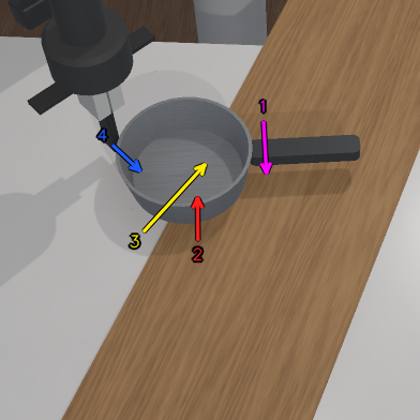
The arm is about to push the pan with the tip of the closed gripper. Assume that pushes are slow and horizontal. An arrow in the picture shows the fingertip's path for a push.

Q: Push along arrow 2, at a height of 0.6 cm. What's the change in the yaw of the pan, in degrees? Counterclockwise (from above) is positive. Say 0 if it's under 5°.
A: 0
